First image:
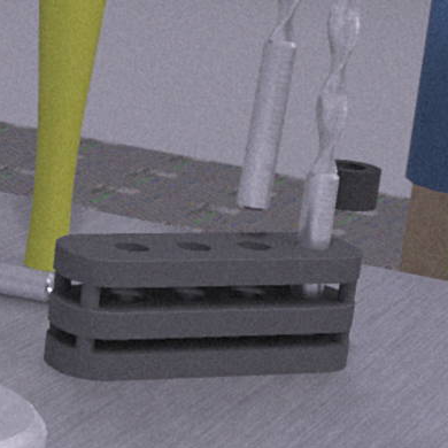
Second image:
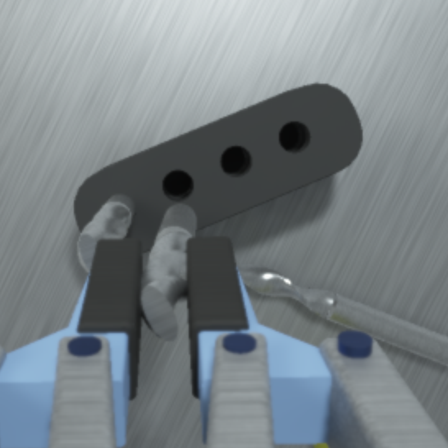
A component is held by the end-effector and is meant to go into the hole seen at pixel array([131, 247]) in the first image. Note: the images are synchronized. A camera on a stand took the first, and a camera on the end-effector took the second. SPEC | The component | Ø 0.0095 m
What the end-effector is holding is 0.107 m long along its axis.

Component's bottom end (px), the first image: (252, 207)
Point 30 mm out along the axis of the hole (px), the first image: (143, 140)
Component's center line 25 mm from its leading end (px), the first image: (267, 121)
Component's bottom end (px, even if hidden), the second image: (180, 219)
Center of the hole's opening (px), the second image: (294, 137)
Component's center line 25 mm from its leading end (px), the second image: (177, 232)
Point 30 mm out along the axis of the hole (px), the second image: (313, 138)
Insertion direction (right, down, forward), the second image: [0.00, -0.03, 1.00]
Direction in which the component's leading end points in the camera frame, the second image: [0.04, -0.04, 1.00]
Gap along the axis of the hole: 9.1 mm
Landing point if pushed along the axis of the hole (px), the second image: (179, 215)
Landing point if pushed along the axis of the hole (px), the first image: (248, 237)
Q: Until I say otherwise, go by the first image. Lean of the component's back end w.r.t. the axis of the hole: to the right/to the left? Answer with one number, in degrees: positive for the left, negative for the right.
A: -2
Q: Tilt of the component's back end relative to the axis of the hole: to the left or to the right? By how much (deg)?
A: Right, 2 degrees
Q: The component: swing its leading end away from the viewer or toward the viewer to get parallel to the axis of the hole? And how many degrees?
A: Away, 1 degree
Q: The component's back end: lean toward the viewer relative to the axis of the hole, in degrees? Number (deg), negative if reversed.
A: -1
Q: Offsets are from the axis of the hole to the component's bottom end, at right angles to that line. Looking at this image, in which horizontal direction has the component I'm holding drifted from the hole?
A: To the right.
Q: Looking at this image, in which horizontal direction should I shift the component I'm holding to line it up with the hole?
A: To the left.
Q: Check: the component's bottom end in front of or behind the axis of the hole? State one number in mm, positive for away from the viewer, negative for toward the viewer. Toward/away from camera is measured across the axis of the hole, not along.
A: 28.2
